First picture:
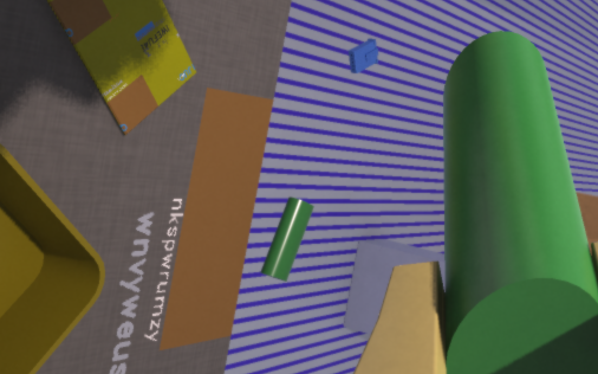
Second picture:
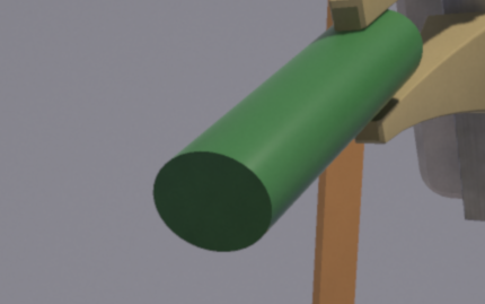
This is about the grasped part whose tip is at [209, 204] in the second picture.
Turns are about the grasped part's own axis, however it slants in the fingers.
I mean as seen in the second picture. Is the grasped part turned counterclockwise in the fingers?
yes
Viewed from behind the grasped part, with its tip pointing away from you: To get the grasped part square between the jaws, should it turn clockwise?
no
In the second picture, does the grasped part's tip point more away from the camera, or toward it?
toward
